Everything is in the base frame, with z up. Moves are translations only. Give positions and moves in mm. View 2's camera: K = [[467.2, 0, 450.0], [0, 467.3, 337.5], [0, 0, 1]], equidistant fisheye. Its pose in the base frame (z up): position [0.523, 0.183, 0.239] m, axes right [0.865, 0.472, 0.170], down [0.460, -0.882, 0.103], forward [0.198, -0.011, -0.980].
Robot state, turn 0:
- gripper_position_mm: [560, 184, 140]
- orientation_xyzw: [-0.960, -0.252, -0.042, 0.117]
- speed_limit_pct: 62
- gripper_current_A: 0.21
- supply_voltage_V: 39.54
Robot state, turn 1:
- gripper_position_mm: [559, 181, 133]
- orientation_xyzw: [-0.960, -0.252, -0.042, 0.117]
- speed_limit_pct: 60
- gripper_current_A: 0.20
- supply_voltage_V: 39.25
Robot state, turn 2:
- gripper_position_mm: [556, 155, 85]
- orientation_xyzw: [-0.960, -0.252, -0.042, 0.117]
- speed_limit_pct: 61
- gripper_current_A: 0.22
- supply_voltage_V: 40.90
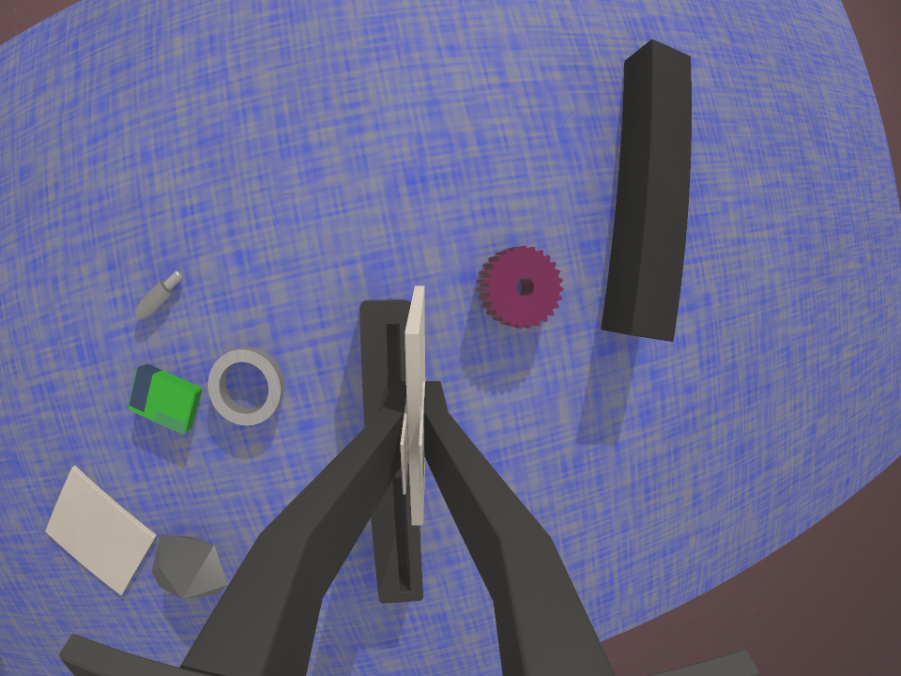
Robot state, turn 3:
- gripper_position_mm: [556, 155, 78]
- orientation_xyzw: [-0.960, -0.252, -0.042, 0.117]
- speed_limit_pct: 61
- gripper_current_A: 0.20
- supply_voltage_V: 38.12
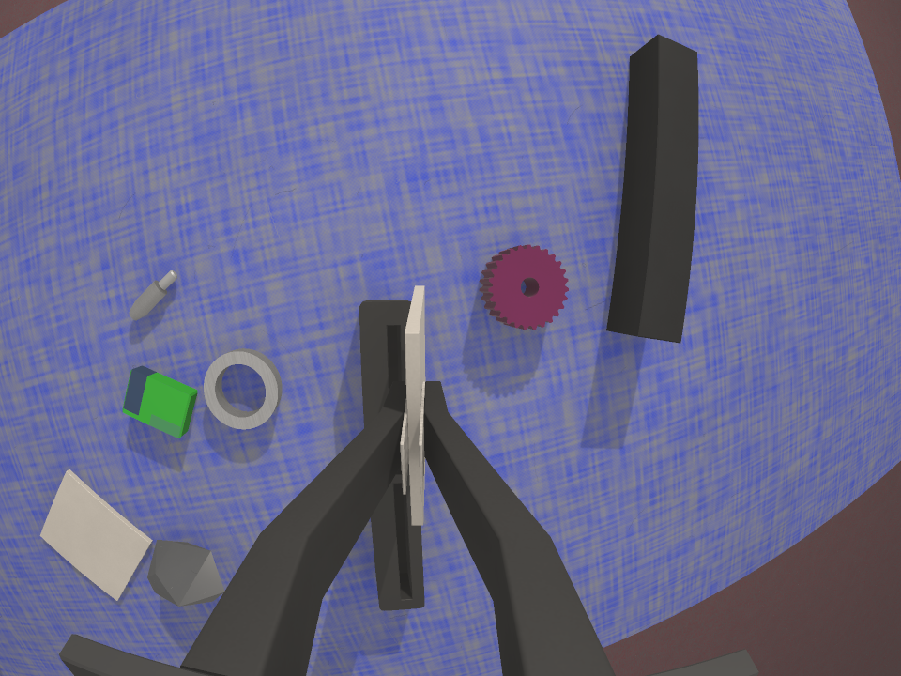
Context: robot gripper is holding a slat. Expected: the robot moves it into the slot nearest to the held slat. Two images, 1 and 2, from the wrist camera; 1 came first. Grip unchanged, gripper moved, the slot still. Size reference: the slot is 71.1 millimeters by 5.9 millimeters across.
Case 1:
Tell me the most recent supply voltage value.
38.12 V
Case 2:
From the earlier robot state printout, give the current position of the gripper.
[556, 155, 78]
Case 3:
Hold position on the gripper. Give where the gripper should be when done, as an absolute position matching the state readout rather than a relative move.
[556, 155, 78]
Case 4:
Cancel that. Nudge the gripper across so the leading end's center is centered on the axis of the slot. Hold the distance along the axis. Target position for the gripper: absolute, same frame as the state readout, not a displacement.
[556, 133, 78]
